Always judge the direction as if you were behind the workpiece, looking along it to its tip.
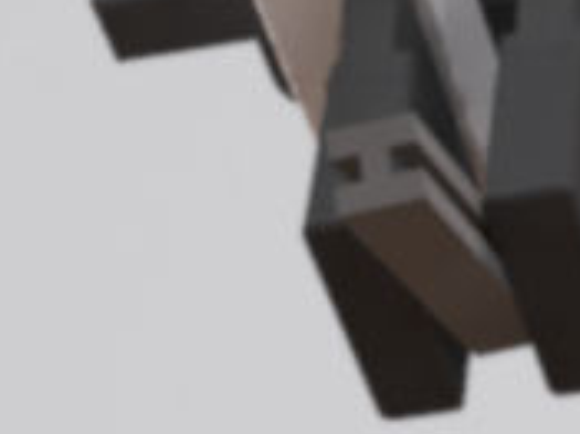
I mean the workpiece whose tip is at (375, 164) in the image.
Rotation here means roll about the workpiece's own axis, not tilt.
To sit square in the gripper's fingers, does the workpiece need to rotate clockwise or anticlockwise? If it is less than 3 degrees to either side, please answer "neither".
anticlockwise
